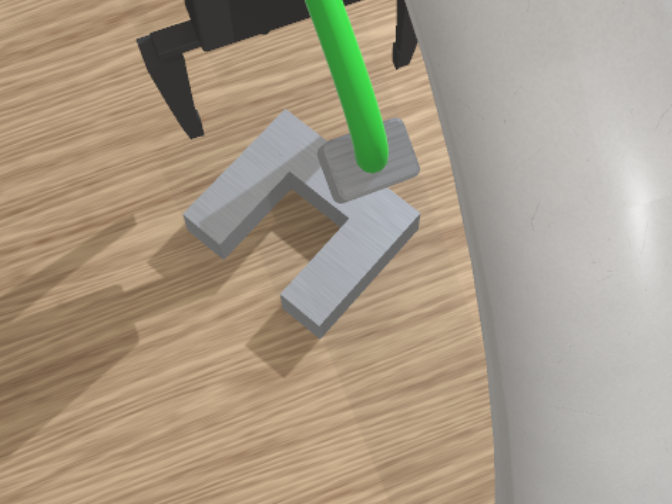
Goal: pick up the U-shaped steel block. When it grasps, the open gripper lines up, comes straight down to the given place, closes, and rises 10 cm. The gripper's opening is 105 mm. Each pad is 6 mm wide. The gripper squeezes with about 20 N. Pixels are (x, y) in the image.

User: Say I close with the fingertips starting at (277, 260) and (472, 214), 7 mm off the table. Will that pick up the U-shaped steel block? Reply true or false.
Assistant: true
